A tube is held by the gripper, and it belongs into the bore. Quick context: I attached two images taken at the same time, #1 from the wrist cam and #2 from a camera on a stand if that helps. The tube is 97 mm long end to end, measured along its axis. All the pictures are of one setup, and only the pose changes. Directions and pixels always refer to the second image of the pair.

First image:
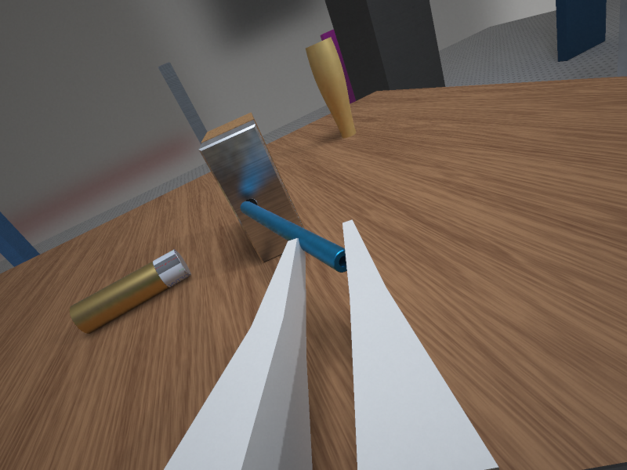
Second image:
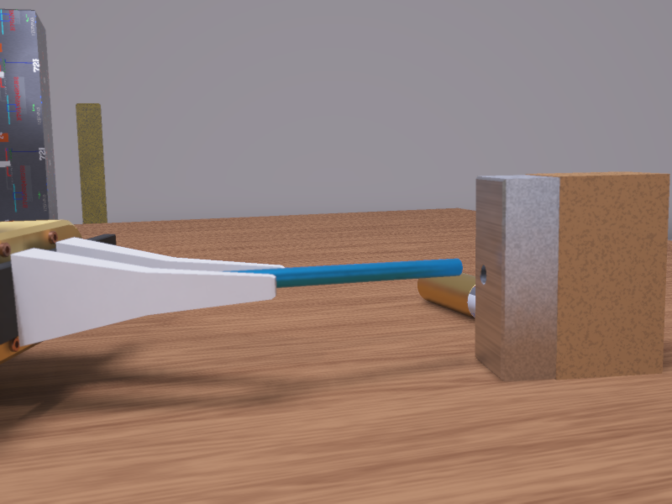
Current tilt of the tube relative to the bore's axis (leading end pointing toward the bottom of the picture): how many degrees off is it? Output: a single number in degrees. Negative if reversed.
-1.1
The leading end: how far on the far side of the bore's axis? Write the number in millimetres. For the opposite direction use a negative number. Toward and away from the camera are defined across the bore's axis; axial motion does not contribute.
1
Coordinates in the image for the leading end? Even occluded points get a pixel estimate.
[457, 267]
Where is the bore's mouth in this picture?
[483, 274]

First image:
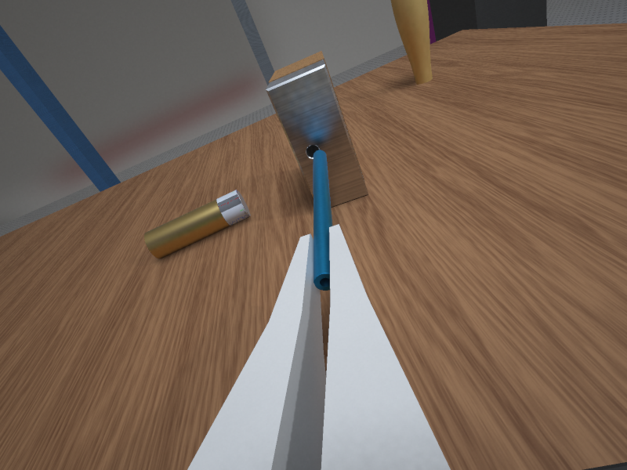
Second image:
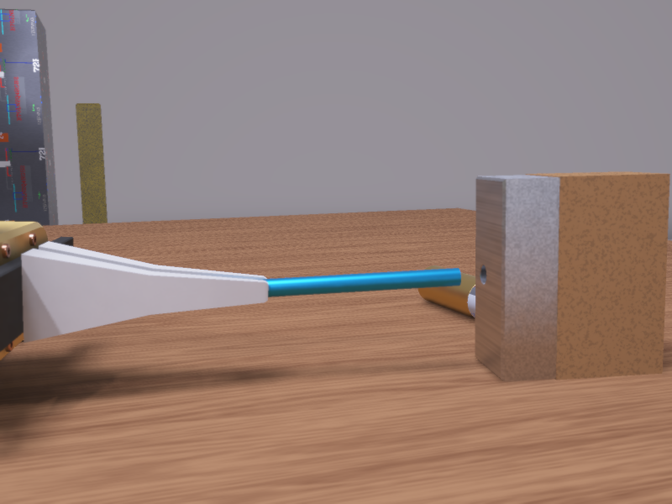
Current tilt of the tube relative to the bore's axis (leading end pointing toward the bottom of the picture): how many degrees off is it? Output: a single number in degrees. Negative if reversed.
-0.9
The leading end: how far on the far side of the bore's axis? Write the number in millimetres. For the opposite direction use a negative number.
-4
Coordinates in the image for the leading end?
[458, 276]
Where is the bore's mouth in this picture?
[483, 274]

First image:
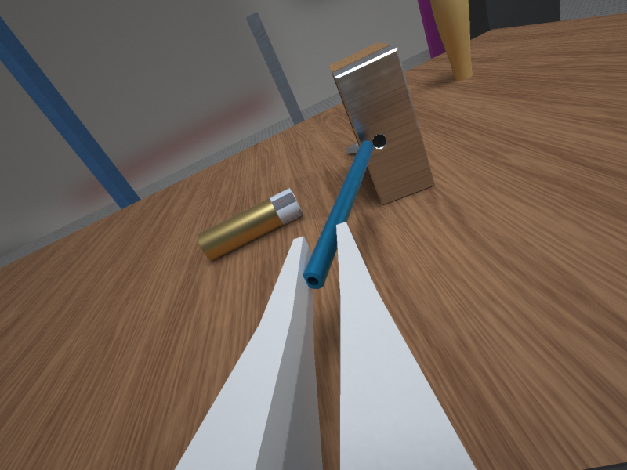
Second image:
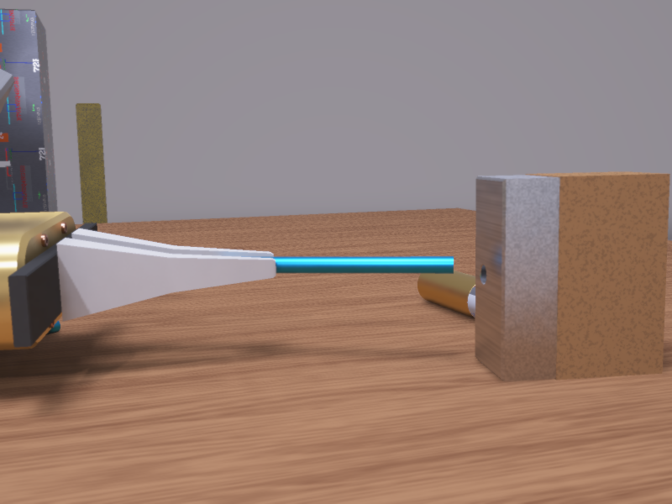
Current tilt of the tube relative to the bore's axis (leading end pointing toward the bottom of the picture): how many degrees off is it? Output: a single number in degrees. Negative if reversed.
2.4
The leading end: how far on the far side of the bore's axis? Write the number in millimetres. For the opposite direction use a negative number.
7
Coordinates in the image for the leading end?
[453, 264]
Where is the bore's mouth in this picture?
[483, 274]

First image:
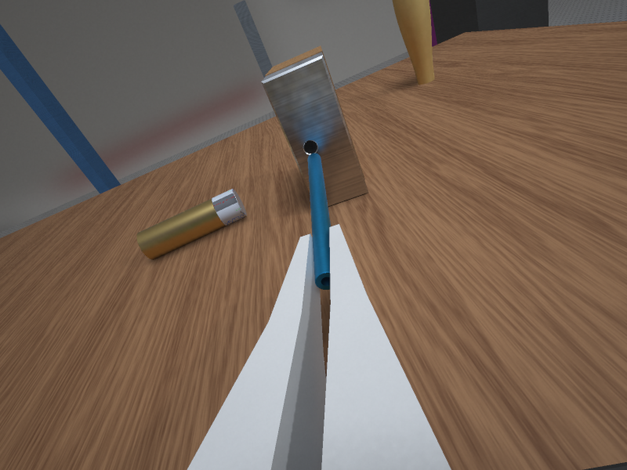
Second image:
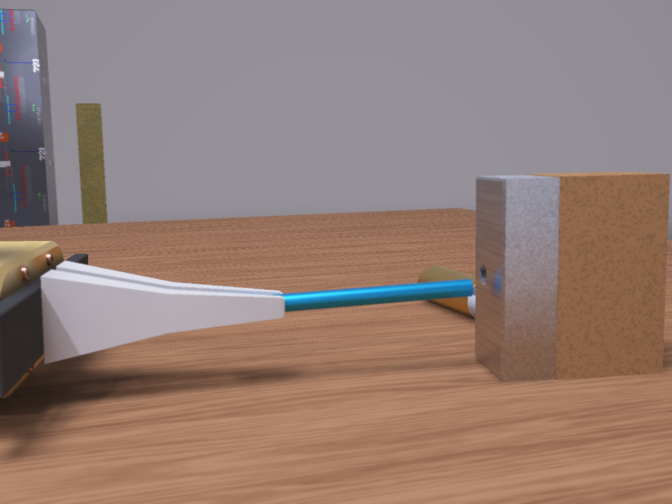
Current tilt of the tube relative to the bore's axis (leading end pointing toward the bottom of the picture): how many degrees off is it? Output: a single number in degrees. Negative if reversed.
-2.1
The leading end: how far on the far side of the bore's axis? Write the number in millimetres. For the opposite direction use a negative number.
1
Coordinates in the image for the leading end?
[470, 287]
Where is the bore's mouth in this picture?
[483, 274]
